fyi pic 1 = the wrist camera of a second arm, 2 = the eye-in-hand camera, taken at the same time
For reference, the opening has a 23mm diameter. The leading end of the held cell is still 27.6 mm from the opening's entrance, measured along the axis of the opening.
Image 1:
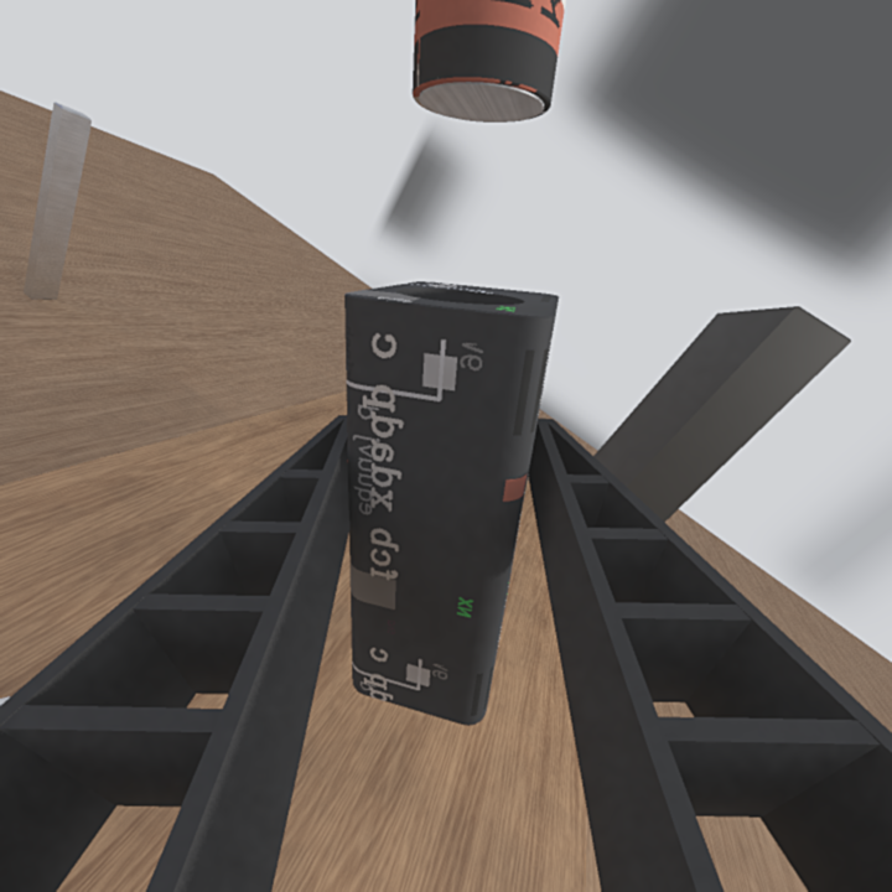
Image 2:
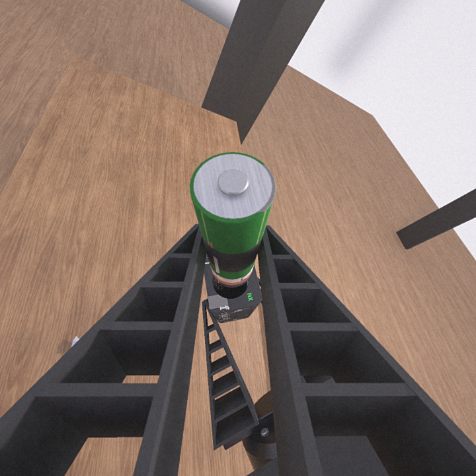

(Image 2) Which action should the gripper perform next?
Shift the held cell 0.7 mm to the left. Then slide it straight in.
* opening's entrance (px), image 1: (460, 295)
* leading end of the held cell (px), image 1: (481, 105)
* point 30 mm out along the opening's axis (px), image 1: (478, 86)
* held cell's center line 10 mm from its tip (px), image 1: (488, 19)
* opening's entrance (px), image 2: (230, 280)
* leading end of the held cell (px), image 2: (231, 267)
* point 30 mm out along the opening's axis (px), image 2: (230, 266)
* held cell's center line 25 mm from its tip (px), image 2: (232, 250)
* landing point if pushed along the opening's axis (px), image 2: (231, 280)
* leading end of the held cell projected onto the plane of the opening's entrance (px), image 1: (464, 296)
